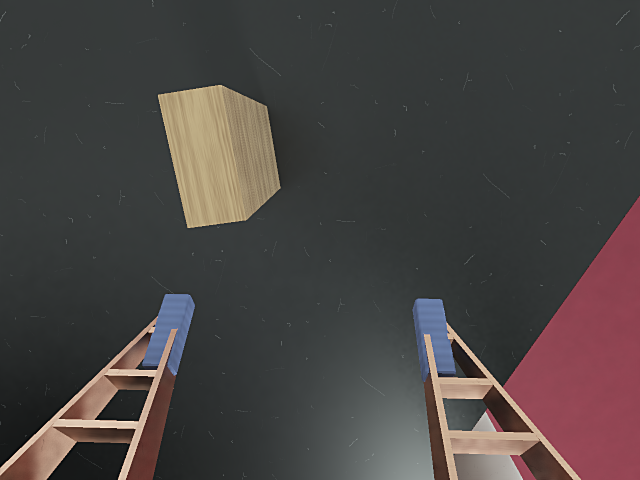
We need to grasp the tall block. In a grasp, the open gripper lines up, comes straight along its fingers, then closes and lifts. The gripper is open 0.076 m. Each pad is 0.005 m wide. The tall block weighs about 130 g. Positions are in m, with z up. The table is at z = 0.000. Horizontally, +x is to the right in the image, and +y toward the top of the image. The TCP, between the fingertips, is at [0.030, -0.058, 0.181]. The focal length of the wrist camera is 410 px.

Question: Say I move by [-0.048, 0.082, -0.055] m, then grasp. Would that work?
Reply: No.
